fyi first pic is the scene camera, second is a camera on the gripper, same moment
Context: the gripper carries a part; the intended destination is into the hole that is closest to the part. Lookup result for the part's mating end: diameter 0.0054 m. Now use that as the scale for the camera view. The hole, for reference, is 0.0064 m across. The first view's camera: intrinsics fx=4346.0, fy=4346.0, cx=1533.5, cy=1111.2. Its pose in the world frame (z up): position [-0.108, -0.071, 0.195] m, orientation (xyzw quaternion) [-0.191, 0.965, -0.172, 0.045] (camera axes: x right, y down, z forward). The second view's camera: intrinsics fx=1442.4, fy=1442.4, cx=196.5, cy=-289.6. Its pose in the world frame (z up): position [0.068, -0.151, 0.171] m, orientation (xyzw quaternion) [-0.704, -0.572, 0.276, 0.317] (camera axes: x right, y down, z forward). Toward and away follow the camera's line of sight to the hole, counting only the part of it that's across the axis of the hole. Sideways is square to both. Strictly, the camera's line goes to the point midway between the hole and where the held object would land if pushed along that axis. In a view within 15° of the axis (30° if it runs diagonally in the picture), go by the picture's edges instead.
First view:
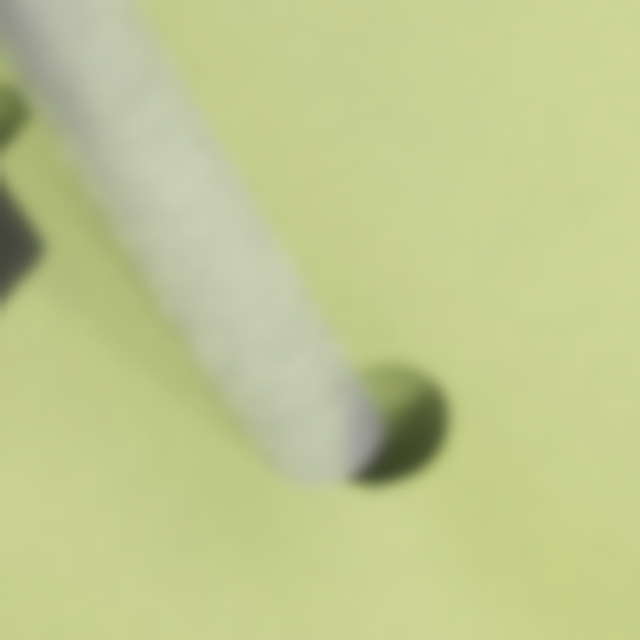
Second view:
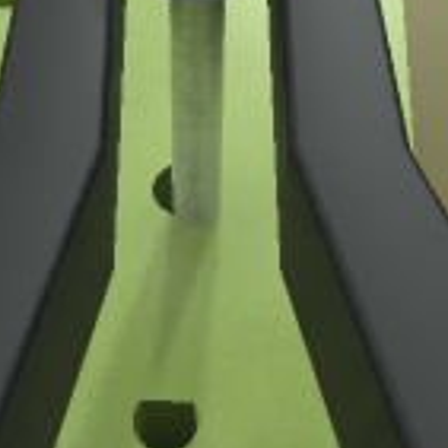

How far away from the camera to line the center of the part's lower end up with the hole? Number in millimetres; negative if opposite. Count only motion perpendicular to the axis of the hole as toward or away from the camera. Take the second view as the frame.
2
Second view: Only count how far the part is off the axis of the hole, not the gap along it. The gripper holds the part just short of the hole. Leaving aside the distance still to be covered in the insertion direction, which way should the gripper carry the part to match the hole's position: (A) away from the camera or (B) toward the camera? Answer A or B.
A
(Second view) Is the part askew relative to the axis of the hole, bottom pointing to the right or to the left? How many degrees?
1.5° left
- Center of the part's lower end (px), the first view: (319, 431)
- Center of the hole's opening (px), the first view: (380, 424)
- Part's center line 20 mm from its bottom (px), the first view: (171, 194)
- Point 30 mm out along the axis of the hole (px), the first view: (169, 34)
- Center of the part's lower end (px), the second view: (197, 203)
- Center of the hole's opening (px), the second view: (181, 188)
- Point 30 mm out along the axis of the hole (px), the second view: (171, 22)
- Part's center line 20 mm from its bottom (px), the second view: (197, 97)
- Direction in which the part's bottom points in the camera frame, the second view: [0.00, 0.76, 0.65]
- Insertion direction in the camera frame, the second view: [0.03, 0.76, 0.65]
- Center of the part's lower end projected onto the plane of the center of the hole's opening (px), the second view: (197, 204)
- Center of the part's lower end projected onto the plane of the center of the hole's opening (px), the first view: (321, 433)
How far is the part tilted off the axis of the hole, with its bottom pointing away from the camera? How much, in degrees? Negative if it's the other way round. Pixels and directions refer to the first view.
0.6
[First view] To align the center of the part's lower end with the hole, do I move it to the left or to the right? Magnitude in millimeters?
2 mm right
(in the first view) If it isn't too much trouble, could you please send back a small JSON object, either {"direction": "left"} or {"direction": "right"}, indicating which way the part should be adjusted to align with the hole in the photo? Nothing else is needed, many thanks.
{"direction": "right"}
